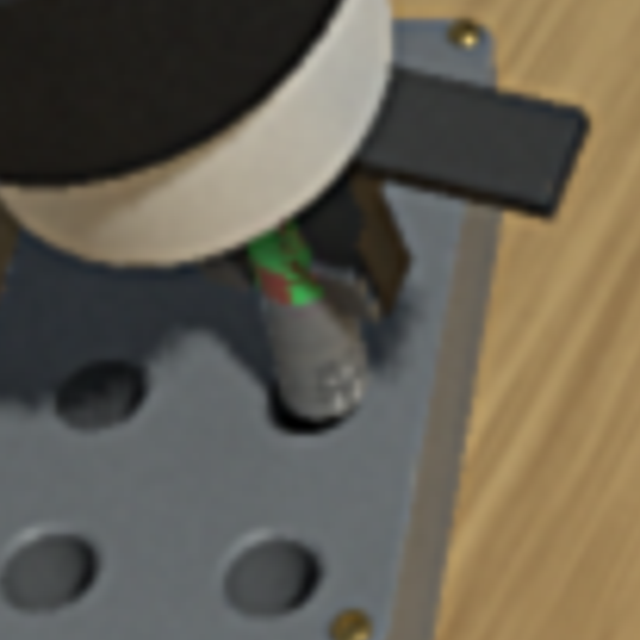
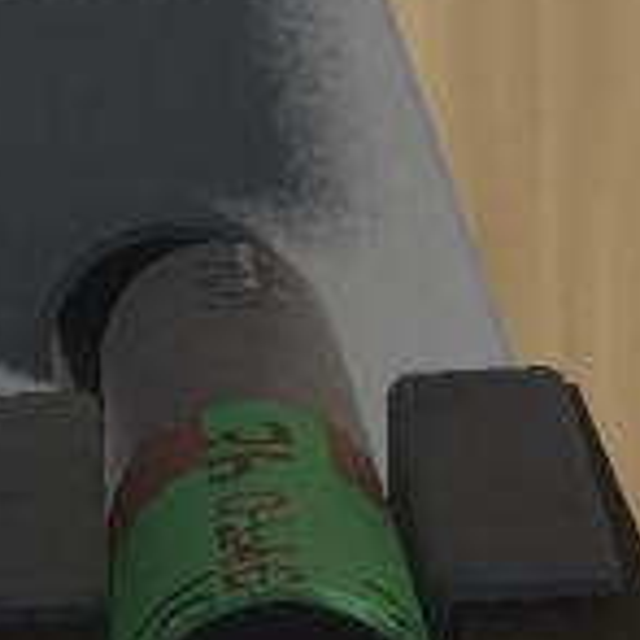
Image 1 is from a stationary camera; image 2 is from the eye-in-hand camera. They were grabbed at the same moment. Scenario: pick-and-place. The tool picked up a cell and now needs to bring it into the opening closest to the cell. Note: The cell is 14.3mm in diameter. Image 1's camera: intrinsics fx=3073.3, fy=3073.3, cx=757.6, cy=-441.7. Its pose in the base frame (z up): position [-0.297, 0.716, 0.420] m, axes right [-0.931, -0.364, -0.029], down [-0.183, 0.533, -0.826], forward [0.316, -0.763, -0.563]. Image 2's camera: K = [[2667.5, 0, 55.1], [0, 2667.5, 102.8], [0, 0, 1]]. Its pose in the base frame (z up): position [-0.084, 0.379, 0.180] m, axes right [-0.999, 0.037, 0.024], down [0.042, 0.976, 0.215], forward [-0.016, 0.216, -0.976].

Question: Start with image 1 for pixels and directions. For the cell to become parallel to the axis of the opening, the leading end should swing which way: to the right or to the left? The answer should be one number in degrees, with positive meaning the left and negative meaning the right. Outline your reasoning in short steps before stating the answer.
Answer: Leading end at [326, 385]
30 mm back along its center line: [298, 259]
If it were straight, that would be at [305, 257]
The difference has a component of 7.8 px to the left
At about 6.41 px/mm, that's 7.8 / 6.41 = 1.2 mm
Its tail end leans asin(1.2 / 30) = 2° that way, so its leading end points to the right
Answer: +2

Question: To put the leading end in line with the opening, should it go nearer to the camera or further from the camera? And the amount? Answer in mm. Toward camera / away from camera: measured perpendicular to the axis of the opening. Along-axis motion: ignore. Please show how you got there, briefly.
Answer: Image 1: leading end at [326, 385], opening at [309, 394]
Image 2: leading end at [220, 352], opening at [171, 357]
Let g be the gap along the axis, d the offset away from image 1's camera, and s the offset to the right in image 1
s ≈ 2.9 mm
In image 1 it looks 0.9 mm out along the axis: 0.66 g + 0.75 d = 0.9
In image 2 it looks 0.3 mm out along the axis: 0.31 g - 0.86 d - 0.4 s = 0.3
Solving: g = 2.3 mm, d = -0.9 mm
Answer: 0.9 mm further
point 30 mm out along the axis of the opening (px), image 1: [288, 267]
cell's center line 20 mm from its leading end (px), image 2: [240, 476]
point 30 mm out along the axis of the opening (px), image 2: [210, 540]
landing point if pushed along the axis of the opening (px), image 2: [216, 340]
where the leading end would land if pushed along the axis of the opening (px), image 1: [327, 395]

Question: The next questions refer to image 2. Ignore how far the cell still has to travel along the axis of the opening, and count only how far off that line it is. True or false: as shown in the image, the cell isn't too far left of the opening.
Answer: True
